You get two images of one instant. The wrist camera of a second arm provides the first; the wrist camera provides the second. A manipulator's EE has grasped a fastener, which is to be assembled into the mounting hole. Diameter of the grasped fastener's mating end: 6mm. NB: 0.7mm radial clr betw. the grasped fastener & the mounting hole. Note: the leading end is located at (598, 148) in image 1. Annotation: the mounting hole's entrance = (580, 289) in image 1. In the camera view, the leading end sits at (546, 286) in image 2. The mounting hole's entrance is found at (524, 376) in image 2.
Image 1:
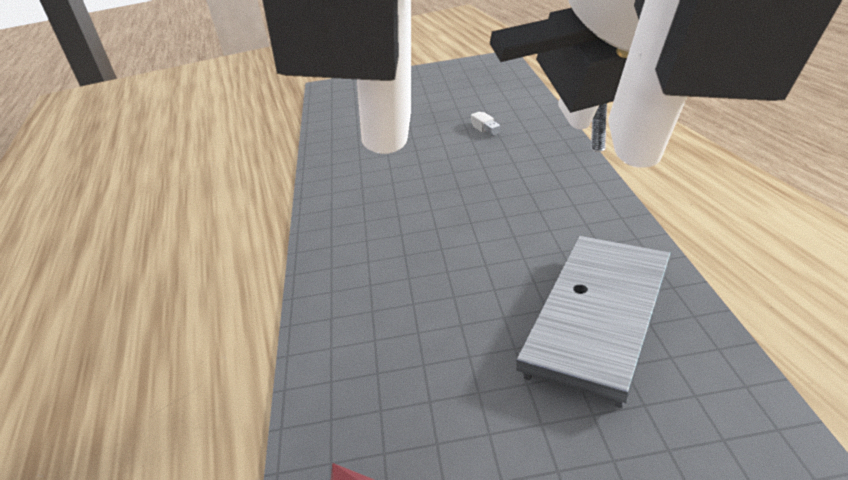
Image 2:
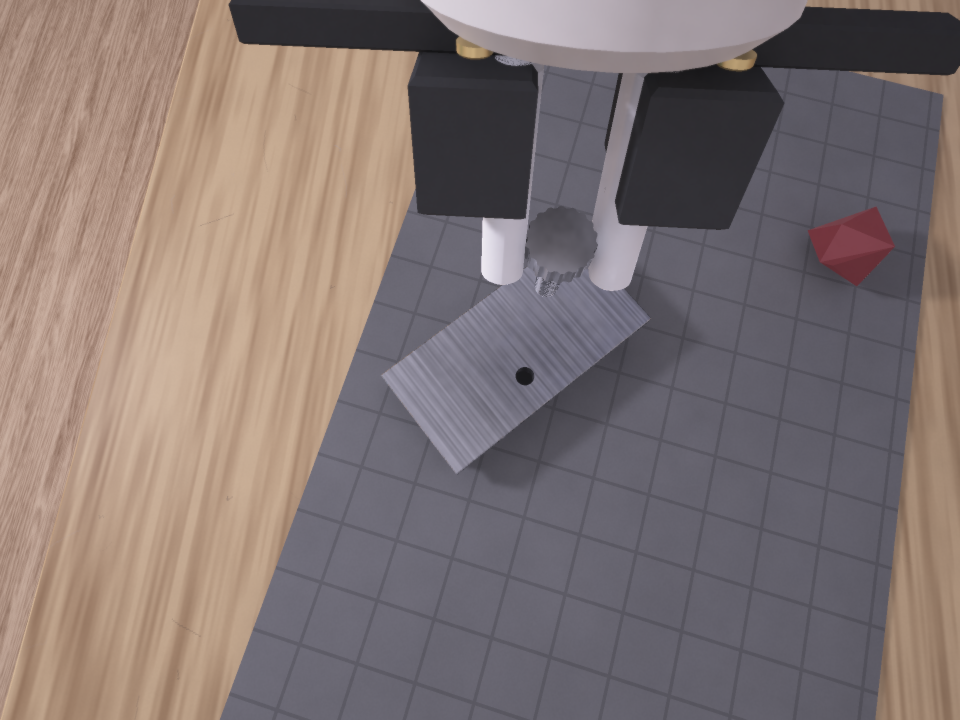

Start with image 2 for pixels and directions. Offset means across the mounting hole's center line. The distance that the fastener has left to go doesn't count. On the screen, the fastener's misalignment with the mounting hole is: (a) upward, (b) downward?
(a) upward
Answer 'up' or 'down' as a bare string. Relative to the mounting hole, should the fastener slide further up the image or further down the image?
down
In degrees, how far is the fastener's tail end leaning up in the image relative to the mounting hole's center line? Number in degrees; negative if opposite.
-3
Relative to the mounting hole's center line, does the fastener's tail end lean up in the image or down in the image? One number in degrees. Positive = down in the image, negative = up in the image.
+3
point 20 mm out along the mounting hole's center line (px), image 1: (581, 257)
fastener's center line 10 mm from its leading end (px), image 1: (598, 126)
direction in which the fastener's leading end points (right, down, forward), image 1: [0.12, 0.84, 0.53]
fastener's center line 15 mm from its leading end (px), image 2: (553, 264)
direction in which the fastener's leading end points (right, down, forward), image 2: [0.01, 0.19, 0.98]
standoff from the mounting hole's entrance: 80.5 mm
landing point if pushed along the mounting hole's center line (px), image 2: (520, 362)
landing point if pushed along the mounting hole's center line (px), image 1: (589, 294)
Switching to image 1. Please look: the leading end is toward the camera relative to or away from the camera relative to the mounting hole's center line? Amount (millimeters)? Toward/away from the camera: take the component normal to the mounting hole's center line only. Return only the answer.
3.4 mm toward
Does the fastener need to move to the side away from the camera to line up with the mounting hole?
Yes
